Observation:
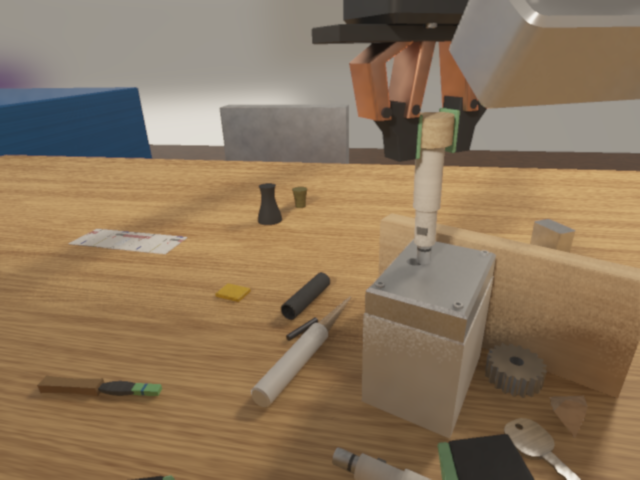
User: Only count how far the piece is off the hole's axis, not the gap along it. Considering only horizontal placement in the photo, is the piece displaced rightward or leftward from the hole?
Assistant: It's displaced rightward.

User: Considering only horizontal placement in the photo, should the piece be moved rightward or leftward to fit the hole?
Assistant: It should be moved leftward.

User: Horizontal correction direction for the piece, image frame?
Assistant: left
